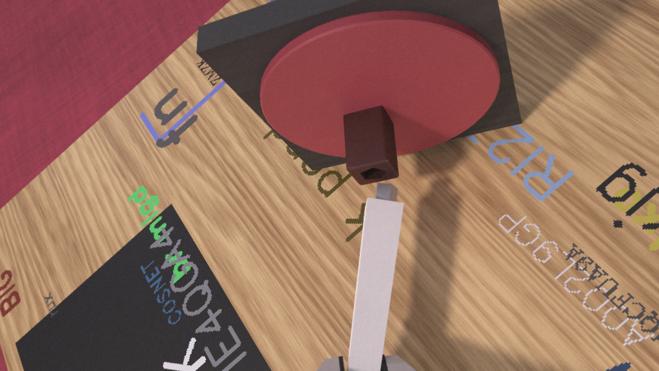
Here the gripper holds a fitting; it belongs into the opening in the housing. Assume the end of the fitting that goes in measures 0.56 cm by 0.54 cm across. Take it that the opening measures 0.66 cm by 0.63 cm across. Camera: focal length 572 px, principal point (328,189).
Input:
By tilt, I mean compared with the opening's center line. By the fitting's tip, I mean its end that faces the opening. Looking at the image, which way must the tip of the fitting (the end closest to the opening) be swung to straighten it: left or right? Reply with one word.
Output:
left

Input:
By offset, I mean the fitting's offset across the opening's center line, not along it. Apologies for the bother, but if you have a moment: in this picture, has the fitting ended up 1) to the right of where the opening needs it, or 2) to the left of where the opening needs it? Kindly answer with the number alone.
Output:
1

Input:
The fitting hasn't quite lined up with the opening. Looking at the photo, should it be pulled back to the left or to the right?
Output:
It should be pulled back to the left.

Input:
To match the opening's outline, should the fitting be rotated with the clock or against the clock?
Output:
against

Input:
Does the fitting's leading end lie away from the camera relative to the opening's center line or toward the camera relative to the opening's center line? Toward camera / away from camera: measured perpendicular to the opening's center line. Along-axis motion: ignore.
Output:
Away

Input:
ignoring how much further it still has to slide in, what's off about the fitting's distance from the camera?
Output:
it's too far

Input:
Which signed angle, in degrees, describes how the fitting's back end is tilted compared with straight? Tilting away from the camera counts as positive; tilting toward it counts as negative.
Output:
+3.2°

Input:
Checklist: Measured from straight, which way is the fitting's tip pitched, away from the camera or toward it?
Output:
The tip is pitched 3.2° toward the camera.
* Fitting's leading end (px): (386,186)
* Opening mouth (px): (373,174)
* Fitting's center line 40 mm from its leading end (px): (365,349)
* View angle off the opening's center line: 63.5 degrees
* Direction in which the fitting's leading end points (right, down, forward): [0.15, -0.92, 0.35]
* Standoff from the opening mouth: 1.8 mm
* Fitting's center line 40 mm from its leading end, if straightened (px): (401,349)
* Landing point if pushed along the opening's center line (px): (385,180)
